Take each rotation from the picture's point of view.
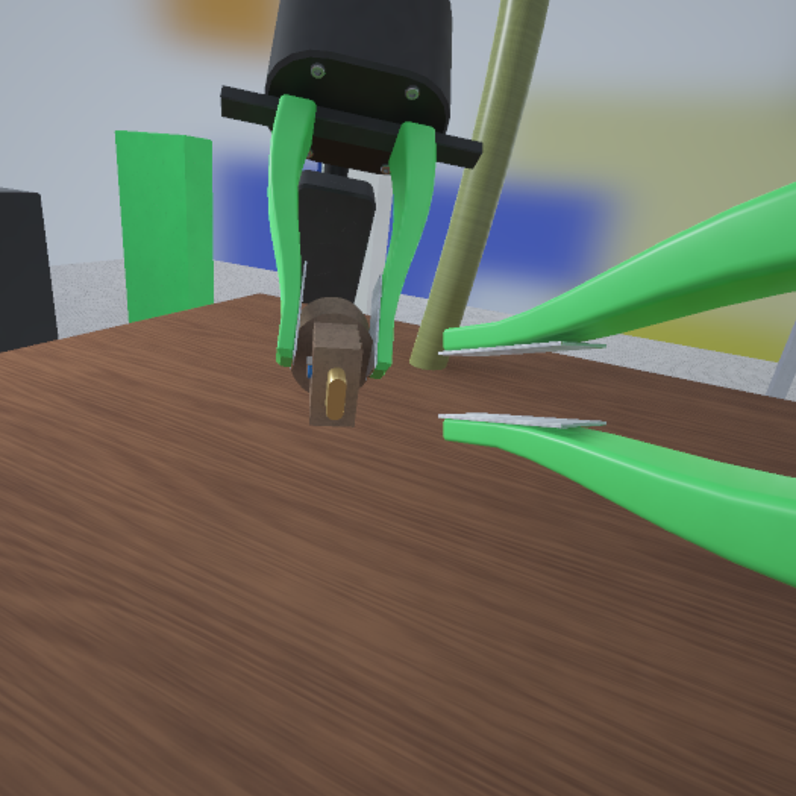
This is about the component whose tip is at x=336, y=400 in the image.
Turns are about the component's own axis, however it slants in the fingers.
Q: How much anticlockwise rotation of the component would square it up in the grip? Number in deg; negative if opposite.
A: -5
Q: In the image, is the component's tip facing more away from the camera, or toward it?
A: toward
